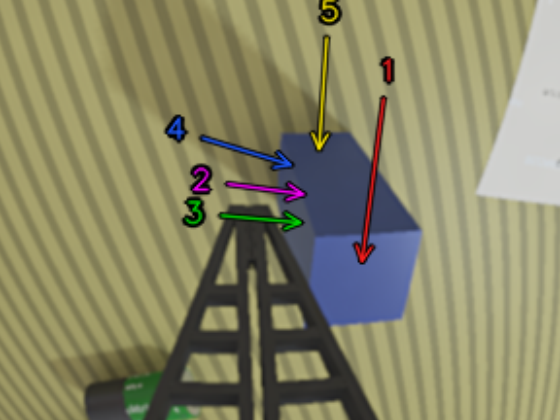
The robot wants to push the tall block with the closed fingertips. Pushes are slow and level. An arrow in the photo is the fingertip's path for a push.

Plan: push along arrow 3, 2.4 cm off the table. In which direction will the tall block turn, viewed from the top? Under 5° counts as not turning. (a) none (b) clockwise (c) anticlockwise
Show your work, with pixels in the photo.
The push goes from [221, 215] to [300, 222].
In the photo, it goes mostly right.
The center of mass is at [333, 213]. Projected to the push's height, it's at [322, 189].
The push's line passes below the center of mass.
Pushing right, below the center of mass, turns it counterclockwise.
Answer: c
